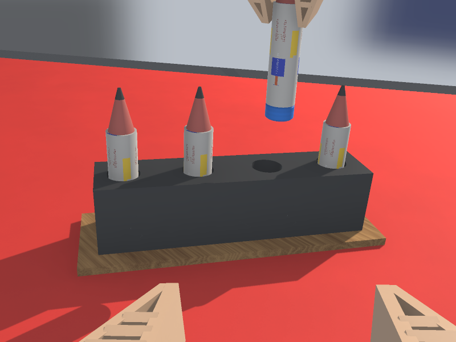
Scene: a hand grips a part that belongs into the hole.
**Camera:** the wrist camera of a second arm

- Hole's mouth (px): (266, 165)
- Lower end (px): (278, 117)
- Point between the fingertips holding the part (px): (289, 18)
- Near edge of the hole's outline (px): (266, 172)
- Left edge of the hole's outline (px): (251, 164)
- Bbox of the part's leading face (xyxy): [266, 113, 291, 121]
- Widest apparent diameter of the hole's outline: 31 px
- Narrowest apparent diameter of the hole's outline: 13 px
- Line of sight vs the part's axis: 71°
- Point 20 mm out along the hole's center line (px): (269, 136)
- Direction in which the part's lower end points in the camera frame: [-0.04, 0.90, 0.44]
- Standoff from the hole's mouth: 32.7 mm
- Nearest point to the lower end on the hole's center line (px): (271, 116)
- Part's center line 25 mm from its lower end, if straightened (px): (283, 76)
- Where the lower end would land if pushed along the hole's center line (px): (273, 166)

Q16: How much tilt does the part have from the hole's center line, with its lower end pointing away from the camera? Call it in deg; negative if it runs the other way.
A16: 1

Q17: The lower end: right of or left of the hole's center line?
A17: Right

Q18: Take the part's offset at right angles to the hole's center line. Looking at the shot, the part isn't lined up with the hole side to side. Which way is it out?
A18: Right
